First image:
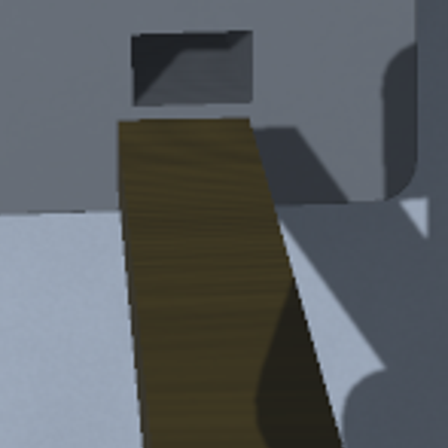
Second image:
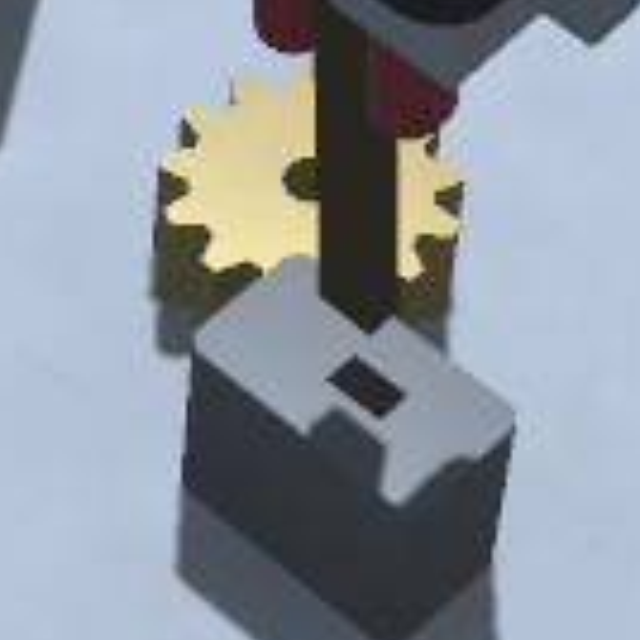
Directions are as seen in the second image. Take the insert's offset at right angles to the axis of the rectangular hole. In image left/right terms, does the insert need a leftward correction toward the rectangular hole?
No
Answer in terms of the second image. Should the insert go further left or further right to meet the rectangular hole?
right
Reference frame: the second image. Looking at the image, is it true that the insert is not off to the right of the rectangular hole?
Yes
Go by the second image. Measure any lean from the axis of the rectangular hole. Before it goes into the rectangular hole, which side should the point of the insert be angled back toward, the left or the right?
It should be angled back toward the left.
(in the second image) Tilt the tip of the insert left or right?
Left
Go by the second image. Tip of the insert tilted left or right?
Right
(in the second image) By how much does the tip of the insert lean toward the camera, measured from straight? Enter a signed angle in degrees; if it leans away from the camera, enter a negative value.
-6°
